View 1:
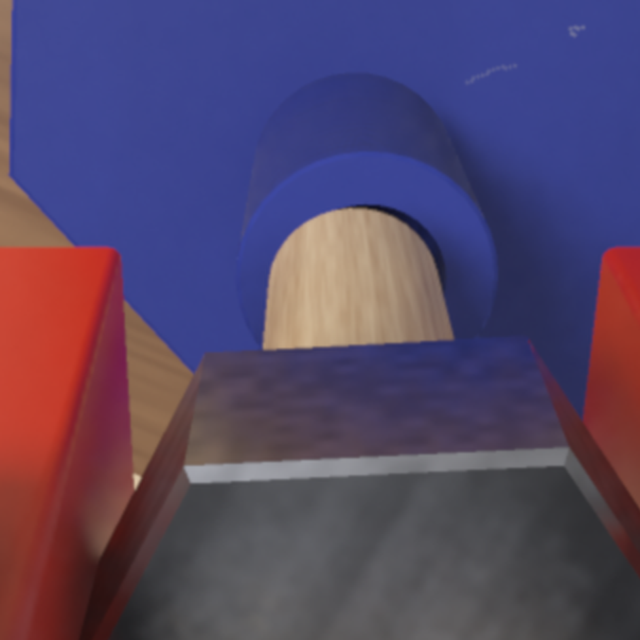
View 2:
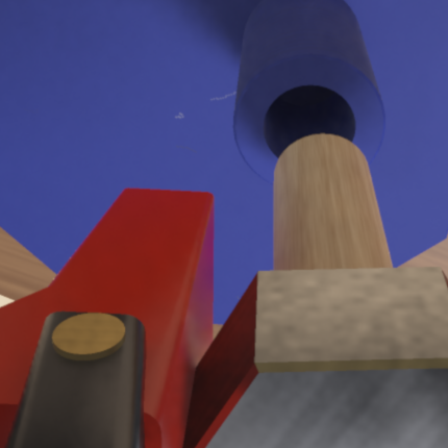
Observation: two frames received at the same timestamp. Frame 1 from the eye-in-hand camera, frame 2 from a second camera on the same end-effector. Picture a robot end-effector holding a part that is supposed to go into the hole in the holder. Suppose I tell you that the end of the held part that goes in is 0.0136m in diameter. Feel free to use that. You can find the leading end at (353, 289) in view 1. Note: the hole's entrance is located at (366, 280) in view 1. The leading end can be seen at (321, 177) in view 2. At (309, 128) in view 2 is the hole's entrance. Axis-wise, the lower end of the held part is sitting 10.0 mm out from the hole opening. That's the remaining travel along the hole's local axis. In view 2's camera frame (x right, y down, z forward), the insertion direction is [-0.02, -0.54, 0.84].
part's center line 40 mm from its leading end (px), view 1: (375, 572)
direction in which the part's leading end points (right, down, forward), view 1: [0.03, -0.35, 0.94]
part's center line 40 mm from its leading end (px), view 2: (345, 379)
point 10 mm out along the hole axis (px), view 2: (312, 159)
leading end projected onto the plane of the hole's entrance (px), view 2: (318, 145)
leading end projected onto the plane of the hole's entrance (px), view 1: (349, 250)
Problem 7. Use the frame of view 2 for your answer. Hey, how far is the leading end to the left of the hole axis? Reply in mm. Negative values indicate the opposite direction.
-1.1
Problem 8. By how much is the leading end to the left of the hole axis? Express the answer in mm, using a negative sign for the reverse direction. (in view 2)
-1.1
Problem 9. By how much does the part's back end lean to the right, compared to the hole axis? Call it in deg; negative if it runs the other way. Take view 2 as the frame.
0
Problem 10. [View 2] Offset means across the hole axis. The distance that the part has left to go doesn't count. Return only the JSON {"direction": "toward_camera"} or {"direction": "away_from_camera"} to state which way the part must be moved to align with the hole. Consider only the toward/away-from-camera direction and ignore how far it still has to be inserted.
{"direction": "toward_camera"}
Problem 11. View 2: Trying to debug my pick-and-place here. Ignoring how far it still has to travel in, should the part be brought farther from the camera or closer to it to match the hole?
Closer
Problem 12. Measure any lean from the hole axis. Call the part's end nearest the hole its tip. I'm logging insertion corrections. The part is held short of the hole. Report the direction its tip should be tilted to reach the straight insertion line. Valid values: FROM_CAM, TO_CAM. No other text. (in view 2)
TO_CAM
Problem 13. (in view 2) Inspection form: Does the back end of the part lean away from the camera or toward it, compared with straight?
The back end leans 2° toward the camera.
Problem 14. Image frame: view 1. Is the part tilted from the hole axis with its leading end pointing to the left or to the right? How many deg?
0°
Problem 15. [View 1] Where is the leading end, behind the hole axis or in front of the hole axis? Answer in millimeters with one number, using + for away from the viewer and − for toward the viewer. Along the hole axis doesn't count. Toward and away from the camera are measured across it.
-2.9
